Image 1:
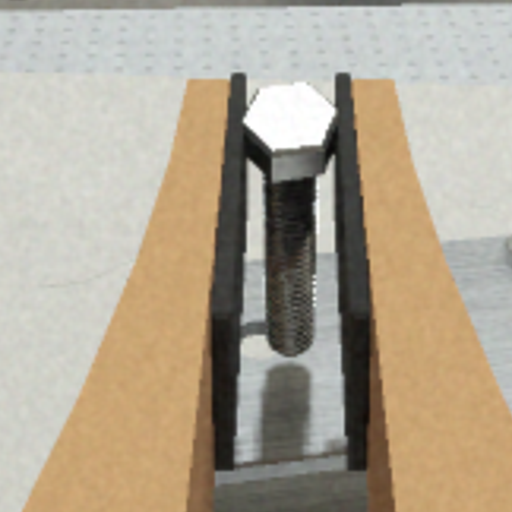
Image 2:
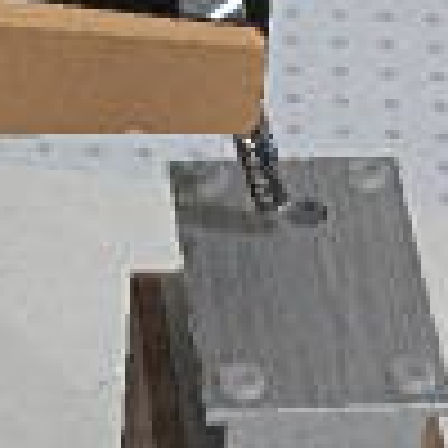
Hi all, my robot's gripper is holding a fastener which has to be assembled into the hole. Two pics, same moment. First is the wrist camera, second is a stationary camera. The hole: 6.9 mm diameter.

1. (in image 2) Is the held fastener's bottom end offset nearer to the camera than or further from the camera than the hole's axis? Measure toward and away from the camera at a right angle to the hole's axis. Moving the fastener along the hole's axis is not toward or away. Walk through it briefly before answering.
Image 2: lower end at [273, 201], hole at [305, 212]
Image 1: lower end at [290, 336], hole at [260, 338]
Let g be the gap along the axis, d the offset away from image 2's camera, and s the offset to the right in image 2
s ≈ -5.0 mm
In image 2 it looks 1.2 mm out along the axis: 0.77 g + 0.63 d = 1.2
In image 1 it looks 3.6 mm across the axis (right is positive): -1.0 d + 0.02 s = 3.6
Solving: g = 4.6 mm, d = -3.7 mm
Final answer: nearer

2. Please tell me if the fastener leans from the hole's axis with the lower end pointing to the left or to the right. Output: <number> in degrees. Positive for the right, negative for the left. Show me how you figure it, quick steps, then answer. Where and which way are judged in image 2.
Lower end at [273, 201]
30 mm back along its center line: [223, 45]
If it were straight, that would be at [287, 44]
The difference has a component of 63.8 px to the left
At about 6.77 px/mm, that's 63.8 / 6.77 = 9.4 mm
Its back end leans asin(9.4 / 30) = 18° that way, so its lower end points to the right
Final answer: 18

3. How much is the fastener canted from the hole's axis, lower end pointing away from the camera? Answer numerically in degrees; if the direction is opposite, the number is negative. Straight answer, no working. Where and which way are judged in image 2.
-1

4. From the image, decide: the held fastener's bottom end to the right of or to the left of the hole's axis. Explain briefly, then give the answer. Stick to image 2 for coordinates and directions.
Lower end at [273, 201], hole at [305, 212]
Gap along the axis ≈ 4.5 mm
Pushed straight in, it lands at [271, 224]
Its miss has a component of 32.6 px to the left
Scale that way ≈ 6.51 px/mm
Offset = 32.6 / 6.51 = 5.0 mm
Final answer: left
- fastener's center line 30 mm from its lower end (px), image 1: [290, 171]
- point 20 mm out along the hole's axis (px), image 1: [261, 198]
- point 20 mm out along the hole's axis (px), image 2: [314, 110]
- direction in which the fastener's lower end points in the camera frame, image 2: [0.24, 0.81, 0.54]
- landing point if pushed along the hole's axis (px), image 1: [289, 367]

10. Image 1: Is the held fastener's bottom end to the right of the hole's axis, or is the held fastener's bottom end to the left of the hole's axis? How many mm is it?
right, 3.6 mm

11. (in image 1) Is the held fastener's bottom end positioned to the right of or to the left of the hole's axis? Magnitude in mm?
right, 3.6 mm
